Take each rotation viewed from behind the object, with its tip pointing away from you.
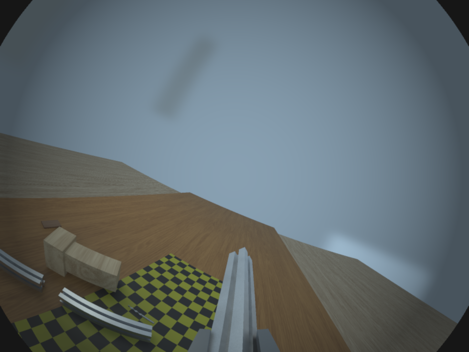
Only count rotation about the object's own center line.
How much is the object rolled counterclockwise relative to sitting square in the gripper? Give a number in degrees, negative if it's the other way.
26
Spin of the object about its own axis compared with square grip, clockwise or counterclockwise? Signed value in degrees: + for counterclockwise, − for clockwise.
26
